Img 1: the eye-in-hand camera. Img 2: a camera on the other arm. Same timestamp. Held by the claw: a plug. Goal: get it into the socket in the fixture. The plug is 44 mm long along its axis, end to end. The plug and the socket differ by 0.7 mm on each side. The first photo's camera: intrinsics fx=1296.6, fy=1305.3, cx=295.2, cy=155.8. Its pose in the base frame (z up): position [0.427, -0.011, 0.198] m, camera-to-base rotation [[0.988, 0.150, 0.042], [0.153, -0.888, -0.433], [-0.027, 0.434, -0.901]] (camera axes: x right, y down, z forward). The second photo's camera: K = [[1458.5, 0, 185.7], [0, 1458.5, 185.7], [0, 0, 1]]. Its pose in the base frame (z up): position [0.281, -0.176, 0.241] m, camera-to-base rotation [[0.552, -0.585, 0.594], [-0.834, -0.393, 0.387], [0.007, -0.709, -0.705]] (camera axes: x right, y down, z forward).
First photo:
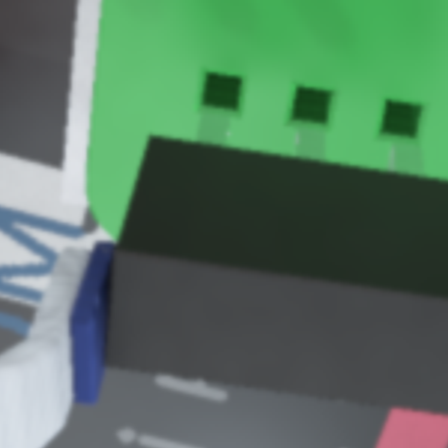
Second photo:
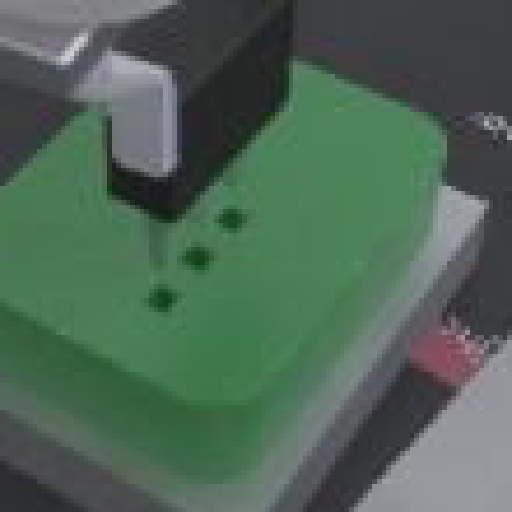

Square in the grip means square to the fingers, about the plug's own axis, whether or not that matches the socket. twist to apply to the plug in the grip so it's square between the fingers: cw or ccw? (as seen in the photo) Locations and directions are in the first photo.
ccw
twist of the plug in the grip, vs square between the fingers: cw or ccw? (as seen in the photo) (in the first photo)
cw
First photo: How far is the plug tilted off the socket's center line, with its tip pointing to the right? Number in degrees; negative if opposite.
0
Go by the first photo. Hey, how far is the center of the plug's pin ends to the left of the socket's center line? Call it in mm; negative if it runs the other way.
0
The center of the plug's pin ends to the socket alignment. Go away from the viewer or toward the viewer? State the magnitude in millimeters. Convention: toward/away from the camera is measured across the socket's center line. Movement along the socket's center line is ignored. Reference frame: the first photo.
0 mm
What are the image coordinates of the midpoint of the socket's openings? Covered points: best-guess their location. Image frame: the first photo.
[311, 107]
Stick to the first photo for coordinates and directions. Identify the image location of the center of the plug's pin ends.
[309, 142]
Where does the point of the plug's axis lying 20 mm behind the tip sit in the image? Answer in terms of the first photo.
[306, 219]
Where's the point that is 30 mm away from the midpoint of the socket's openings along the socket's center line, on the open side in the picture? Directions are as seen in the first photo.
[306, 216]
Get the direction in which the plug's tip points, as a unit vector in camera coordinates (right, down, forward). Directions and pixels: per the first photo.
[0.03, -0.43, 0.90]
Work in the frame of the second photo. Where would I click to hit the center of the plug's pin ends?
[199, 220]
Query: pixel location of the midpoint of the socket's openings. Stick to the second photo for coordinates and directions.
[196, 255]
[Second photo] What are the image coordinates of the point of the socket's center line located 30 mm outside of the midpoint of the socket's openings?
[199, 137]
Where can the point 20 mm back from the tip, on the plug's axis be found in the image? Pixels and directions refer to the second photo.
[201, 139]
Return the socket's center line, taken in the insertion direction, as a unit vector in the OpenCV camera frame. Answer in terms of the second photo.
[-0.01, 0.71, 0.70]
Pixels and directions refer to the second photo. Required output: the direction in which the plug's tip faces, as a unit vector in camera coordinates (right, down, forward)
[-0.01, 0.71, 0.70]
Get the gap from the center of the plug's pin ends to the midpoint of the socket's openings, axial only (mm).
10 mm
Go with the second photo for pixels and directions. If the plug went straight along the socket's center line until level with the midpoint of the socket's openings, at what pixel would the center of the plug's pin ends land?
[199, 256]
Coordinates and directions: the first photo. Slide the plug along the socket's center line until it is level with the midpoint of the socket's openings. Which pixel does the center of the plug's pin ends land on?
[310, 110]
